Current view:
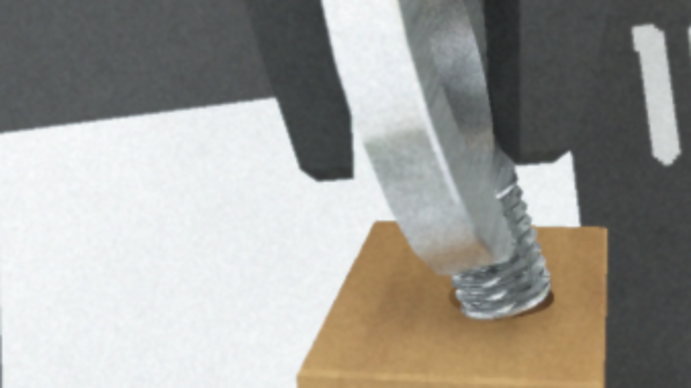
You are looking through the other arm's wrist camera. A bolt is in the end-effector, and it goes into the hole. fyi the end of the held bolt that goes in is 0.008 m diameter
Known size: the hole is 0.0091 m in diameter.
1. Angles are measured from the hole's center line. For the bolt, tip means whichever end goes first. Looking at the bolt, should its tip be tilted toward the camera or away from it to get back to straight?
toward

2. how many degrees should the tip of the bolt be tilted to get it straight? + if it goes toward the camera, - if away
+3°

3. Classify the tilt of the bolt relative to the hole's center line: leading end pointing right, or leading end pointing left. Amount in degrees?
Right, 17°

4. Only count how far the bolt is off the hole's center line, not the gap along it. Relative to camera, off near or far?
Near

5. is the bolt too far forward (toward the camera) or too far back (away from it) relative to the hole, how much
too far forward, 3.8 mm
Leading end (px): [507, 298]
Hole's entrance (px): [501, 296]
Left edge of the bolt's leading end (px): [463, 310]
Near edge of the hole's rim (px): [501, 317]
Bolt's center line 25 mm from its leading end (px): [412, 14]
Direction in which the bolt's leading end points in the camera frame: [0.30, 0.88, 0.36]
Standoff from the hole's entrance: 1.4 mm
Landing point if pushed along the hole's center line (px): [507, 314]
